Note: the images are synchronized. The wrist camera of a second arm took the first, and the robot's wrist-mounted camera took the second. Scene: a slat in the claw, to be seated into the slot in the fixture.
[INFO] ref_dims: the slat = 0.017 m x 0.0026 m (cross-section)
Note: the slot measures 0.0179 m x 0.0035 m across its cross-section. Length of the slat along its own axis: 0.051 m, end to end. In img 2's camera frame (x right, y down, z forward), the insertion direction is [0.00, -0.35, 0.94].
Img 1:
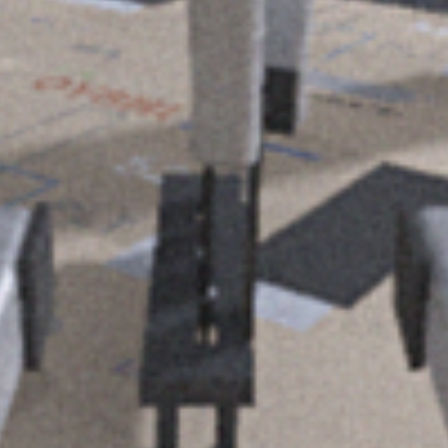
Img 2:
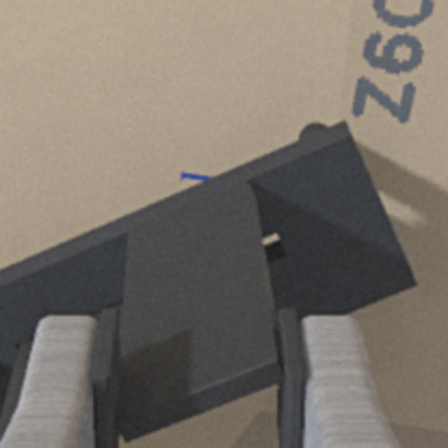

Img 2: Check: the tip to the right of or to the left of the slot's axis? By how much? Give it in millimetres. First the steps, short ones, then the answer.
Tip at (191, 212), slot at (220, 270)
Gap along the axis ≈ 0.4 mm
Pushed straight in, it lands at (191, 211)
Its miss has a component of 28.2 px to the left
Scale that way ≈ 7.56 px/mm
Offset = 28.2 / 7.56 = 3.7 mm
Answer: Left, 3.7 mm

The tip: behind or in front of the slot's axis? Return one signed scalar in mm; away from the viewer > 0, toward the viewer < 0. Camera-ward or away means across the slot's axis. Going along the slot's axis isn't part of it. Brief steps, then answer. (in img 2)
Img 2: tip at (191, 212), slot at (220, 270)
Img 1: tip at (248, 321), slot at (205, 322)
Let g be the gap along the axis, d the offset away from img 2's camera, and s the offset to the right in img 2
s ≈ -3.7 mm
In img 2 it looks -7.7 mm out along the axis: 0.41 g + 0.91 d + 0.02 s = -7.7
In img 1 it looks 0.3 mm out along the axis: 0.88 g + 0.19 d - 0.44 s = 0.3
Solving: g = 0.3 mm, d = -8.5 mm
Answer: -8.5

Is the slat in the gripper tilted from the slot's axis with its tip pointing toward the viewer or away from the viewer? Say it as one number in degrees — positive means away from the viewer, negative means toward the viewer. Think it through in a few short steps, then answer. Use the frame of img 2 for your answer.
Tip at (191, 212)
50 mm back along its center line: (200, 396)
If it were straight, that would be at (189, 402)
The difference has a component of 6.2 px toward the viewer
At about 9.13 px/mm, that's 6.2 / 9.13 = 0.7 mm
Its rear end leans asin(0.7 / 50) = 1° that way, so its tip points away from the viewer
Answer: 1

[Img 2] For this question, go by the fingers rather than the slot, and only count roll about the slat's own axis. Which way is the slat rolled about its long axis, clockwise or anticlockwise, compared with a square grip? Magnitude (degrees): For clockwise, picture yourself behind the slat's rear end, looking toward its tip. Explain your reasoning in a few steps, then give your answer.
Across its tip, its midline runs from (132, 237) to (251, 188)
Square in the fingers, that would run from (126, 213) to (256, 212)
So it's rolled about 23° anticlockwise
Answer: Anticlockwise, 23°

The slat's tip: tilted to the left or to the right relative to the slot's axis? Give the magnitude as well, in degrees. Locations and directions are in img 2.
Left, 1°

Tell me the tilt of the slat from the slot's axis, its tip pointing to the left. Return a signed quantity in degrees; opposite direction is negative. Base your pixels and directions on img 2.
1
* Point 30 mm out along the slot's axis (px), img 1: (208, 193)
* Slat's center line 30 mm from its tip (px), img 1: (253, 194)
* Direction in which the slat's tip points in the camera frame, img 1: [-0.03, 0.94, 0.33]
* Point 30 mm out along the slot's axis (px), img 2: (224, 378)
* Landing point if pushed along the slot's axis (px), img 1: (248, 323)
